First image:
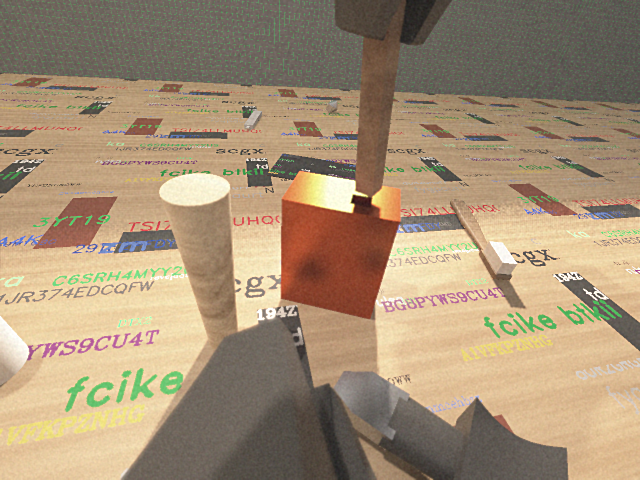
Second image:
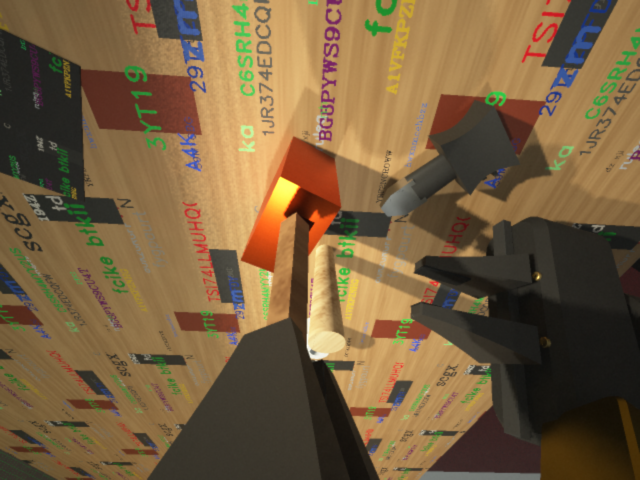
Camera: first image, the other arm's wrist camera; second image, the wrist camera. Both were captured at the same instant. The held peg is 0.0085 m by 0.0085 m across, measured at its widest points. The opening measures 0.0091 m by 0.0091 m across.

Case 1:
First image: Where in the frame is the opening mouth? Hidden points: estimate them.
[361, 200]
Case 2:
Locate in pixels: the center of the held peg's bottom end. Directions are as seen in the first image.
[368, 190]
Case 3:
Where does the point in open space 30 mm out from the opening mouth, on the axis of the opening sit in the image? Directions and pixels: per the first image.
[375, 129]
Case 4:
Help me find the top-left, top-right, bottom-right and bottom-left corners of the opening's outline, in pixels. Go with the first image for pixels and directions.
[352, 193], [372, 197], [371, 207], [349, 203]
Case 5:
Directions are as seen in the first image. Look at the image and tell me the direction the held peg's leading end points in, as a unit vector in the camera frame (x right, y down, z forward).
[0.03, 0.75, 0.66]
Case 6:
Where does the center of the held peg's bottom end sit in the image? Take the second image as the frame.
[295, 223]
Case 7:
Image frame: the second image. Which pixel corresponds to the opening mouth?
[301, 226]
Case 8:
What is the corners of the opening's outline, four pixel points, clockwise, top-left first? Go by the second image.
[296, 213], [315, 222], [305, 237], [287, 229]
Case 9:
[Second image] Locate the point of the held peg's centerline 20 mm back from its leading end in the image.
[292, 257]
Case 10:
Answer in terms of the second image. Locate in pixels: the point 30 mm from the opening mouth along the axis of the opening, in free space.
[296, 272]
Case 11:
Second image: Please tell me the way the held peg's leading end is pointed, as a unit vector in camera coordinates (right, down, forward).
[-0.02, -0.68, 0.73]
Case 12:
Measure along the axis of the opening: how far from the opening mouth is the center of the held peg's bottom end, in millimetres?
4 mm
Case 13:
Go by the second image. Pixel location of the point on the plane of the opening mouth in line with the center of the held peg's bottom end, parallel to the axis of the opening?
[295, 219]
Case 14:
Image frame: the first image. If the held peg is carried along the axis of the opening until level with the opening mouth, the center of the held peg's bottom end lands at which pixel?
[366, 197]
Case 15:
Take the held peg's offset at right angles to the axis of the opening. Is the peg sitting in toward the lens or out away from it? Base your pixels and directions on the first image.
out
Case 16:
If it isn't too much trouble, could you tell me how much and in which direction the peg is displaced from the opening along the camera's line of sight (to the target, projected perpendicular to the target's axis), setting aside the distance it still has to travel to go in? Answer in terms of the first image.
4 mm away from the camera
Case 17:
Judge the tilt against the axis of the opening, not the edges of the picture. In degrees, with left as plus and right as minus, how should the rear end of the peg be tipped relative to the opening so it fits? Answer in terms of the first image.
-6°
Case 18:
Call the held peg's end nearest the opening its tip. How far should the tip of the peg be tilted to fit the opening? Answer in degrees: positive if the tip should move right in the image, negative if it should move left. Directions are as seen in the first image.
-6°
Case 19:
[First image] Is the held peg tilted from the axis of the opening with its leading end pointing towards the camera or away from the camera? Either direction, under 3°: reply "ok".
Away
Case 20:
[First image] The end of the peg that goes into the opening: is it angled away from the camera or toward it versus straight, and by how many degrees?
Away from the camera, 5°
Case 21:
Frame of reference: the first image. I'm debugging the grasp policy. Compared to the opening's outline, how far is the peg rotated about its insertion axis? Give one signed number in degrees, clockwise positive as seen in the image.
25°
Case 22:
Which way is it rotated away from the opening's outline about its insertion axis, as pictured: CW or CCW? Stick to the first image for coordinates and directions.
CW
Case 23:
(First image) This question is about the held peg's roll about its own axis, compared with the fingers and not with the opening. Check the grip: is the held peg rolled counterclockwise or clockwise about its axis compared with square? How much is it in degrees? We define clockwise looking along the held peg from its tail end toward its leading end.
11° counterclockwise
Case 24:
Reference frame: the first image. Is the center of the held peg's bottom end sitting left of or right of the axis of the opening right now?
Right
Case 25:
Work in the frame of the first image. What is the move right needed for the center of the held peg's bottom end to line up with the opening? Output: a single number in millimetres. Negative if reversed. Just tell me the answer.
-2
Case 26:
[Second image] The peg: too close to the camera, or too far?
Too close
